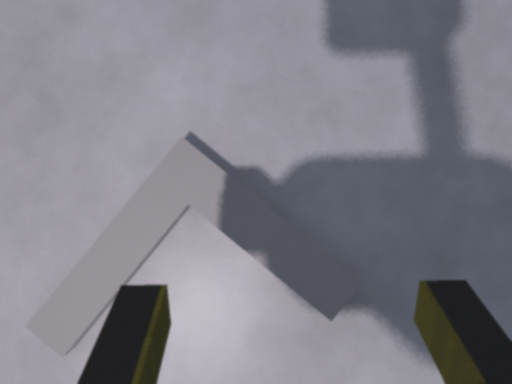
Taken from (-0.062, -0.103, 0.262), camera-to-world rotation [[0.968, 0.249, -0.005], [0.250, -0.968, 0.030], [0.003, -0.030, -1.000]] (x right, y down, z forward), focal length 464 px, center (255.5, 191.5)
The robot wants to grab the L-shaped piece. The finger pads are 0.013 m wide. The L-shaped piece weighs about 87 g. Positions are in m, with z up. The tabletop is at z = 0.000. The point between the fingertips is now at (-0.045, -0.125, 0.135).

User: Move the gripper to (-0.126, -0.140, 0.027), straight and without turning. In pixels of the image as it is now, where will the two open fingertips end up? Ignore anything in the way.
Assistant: (46, 247) and (179, 245)

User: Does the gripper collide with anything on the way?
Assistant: No.
